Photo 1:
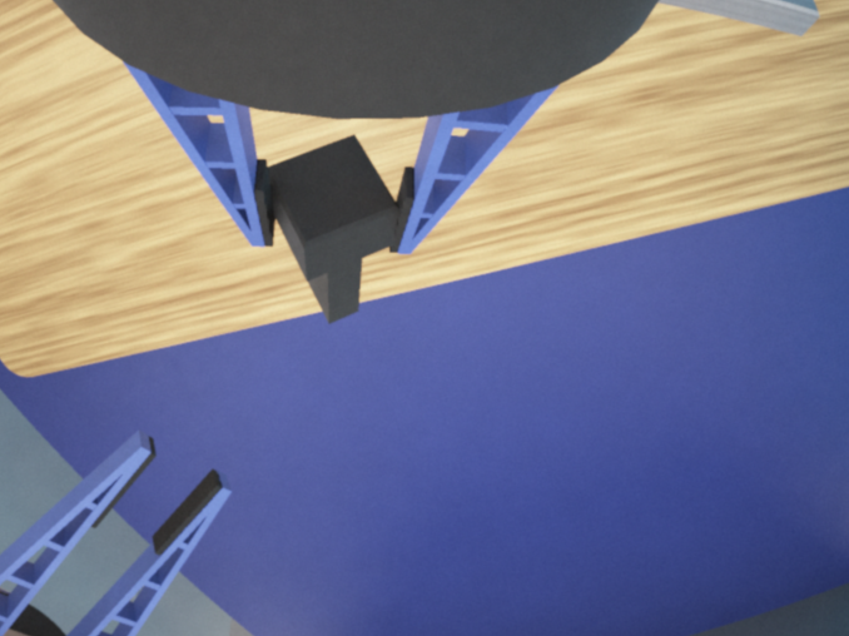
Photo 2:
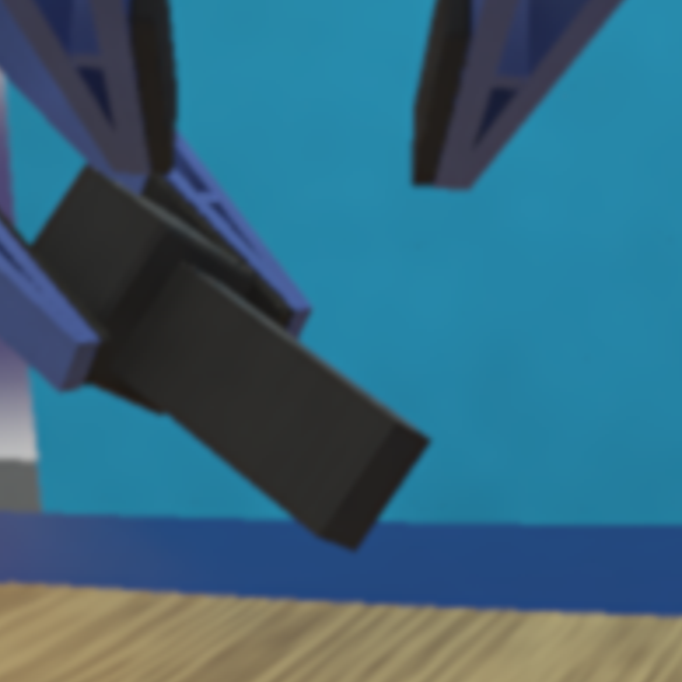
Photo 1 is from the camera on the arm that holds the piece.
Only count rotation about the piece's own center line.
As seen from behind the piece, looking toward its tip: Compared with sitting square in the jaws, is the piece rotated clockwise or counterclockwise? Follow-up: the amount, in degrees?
Counterclockwise, 27.5°
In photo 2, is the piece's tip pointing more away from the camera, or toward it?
Toward
